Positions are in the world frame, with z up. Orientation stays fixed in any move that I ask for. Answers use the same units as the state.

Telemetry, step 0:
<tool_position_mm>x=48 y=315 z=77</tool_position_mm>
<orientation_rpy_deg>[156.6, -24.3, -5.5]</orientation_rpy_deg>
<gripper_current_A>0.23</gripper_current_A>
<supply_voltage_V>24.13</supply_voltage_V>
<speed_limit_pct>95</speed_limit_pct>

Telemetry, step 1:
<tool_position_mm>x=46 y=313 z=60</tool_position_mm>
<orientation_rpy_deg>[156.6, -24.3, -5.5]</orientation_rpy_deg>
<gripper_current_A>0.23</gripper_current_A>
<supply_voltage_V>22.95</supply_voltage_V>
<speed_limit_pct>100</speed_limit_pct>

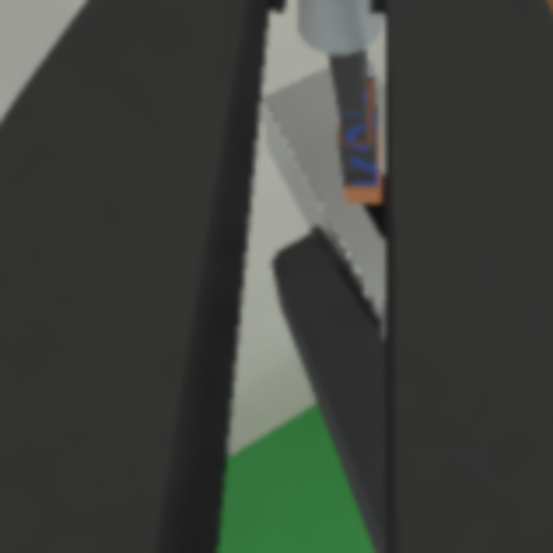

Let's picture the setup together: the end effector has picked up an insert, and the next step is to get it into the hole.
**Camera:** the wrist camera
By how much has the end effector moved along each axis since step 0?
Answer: x=-2 y=-2 z=-17

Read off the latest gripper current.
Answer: 0.23 A
